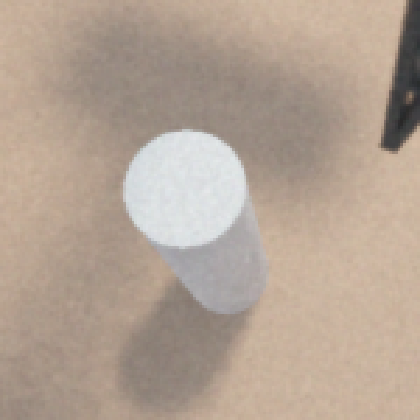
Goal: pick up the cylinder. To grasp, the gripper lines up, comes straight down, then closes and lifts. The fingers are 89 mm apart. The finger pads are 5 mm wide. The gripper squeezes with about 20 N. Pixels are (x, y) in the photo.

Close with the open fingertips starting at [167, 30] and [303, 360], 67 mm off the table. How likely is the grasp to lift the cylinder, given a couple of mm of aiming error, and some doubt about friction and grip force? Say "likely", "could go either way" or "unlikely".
unlikely
